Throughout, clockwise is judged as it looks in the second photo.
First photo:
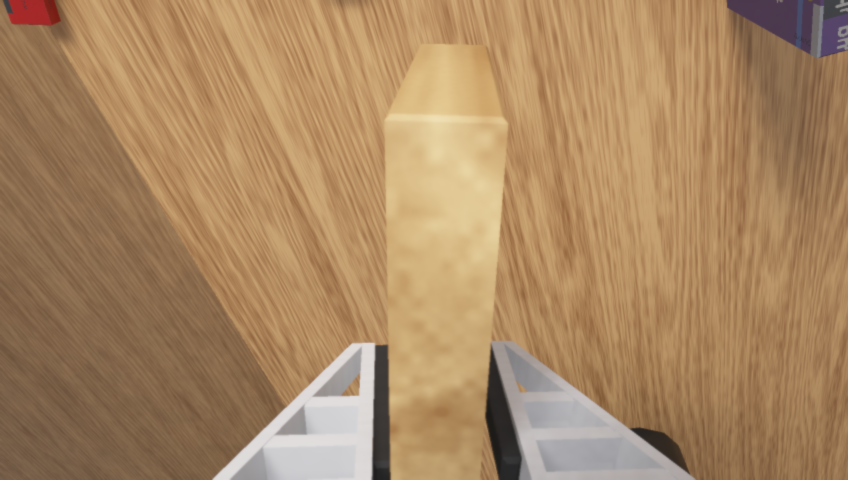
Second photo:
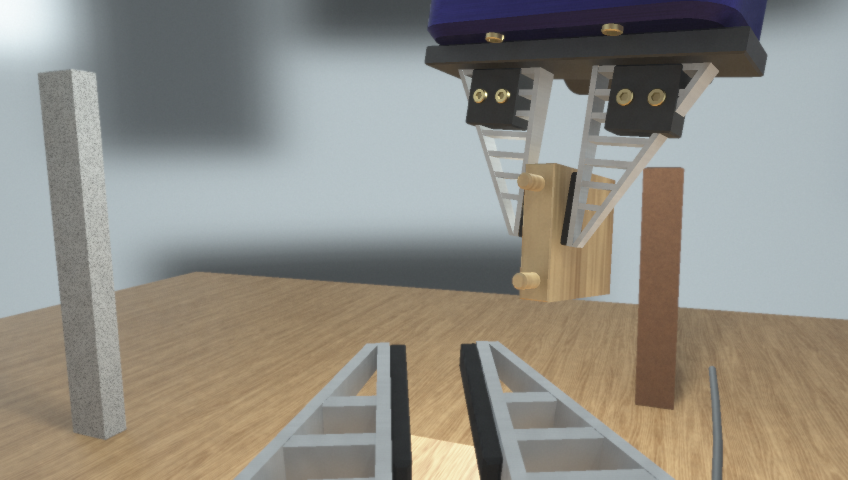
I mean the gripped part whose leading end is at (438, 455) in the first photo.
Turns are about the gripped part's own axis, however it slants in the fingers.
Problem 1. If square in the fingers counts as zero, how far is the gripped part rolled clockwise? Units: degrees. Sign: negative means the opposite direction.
-7.1

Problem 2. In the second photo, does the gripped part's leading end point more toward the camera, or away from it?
Toward

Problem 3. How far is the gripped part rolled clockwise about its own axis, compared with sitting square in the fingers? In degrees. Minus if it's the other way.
-7.1
